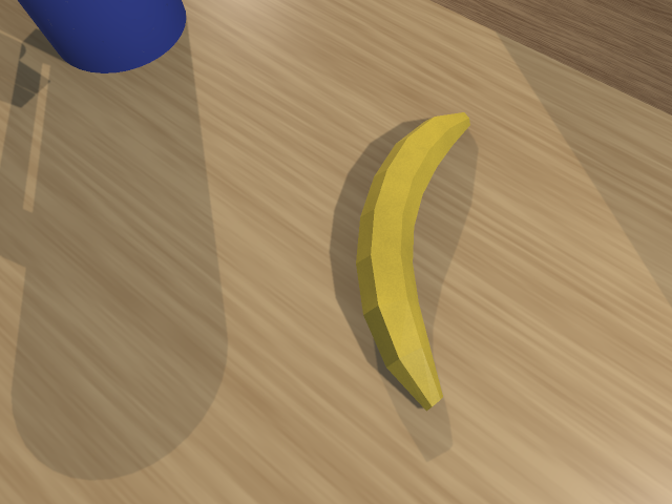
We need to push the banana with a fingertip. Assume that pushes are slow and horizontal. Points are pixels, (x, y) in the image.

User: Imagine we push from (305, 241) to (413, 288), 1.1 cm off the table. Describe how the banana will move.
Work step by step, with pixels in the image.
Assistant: In the image, it goes mostly right.
The center of mass is at (403, 225).
The push's line passes below the center of mass.
Pushing right, below the center of mass, turns it counterclockwise.
Answer: It slides, and turns counterclockwise by about 30° (seen from above).
